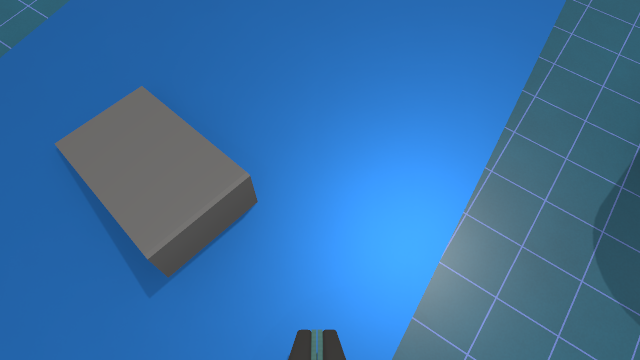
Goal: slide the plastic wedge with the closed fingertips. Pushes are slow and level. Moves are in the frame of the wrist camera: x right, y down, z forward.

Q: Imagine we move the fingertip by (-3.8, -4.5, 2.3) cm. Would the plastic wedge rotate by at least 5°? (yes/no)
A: yes

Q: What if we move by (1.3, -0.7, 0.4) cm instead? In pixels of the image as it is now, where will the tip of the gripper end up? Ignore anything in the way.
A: (357, 312)
